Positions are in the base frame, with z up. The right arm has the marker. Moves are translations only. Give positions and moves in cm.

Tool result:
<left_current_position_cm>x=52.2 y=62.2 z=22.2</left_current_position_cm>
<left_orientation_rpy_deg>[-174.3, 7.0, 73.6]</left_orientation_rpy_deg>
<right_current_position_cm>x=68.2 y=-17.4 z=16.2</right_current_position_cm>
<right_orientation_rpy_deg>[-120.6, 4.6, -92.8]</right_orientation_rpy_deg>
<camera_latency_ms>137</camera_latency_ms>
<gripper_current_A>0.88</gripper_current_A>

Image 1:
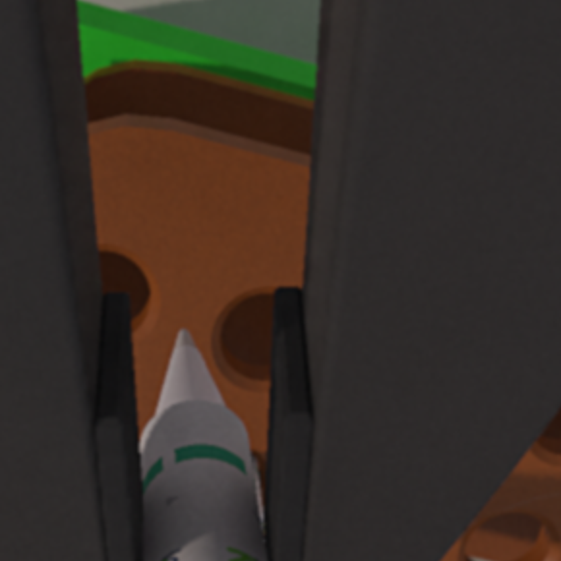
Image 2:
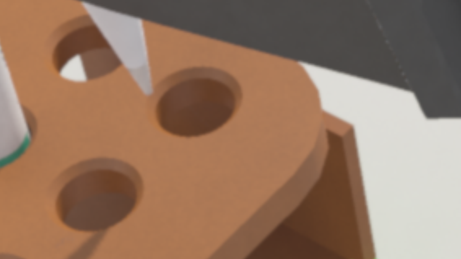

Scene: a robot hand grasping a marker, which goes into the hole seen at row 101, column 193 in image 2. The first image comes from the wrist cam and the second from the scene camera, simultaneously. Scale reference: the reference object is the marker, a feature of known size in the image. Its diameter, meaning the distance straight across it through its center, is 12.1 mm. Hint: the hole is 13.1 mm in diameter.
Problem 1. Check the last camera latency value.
137 ms
